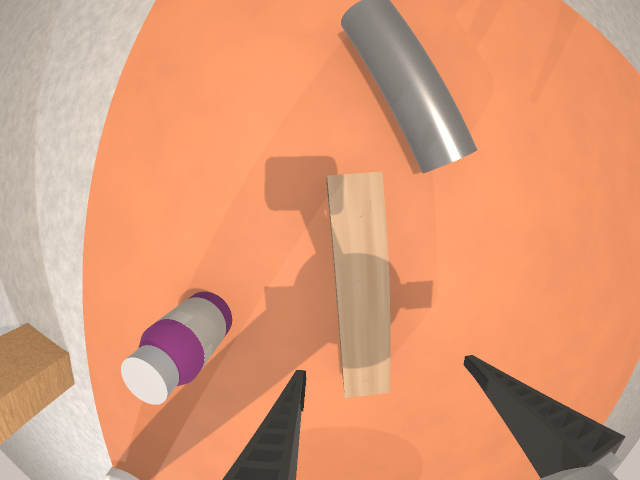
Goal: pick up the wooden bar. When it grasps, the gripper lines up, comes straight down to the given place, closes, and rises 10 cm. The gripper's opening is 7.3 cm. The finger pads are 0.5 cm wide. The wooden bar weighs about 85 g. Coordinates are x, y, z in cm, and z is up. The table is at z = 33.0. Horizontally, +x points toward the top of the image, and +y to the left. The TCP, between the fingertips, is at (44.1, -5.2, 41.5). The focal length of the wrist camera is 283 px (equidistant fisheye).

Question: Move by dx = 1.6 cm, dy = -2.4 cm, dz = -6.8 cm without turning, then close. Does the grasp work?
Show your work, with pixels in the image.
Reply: Open fingertips: (349, 293) and (454, 286)
Their height above the table: 1.6 cm
Way in: a finger hits the wooden bar at (350, 304).
Answer: No

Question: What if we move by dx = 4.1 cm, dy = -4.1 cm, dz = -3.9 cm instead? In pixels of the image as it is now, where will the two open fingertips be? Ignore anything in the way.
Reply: (387, 264) and (501, 258)

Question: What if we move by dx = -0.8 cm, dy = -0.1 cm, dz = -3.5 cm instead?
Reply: (311, 351) and (438, 342)

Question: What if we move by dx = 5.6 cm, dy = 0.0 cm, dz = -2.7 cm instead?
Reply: (307, 239) and (452, 235)

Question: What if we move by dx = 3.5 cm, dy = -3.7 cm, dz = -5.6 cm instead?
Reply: (373, 268) and (480, 262)

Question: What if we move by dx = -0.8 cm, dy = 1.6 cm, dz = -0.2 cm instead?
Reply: (270, 385) and (427, 376)

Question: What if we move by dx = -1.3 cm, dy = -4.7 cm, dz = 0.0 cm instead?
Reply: (407, 393) and (529, 367)
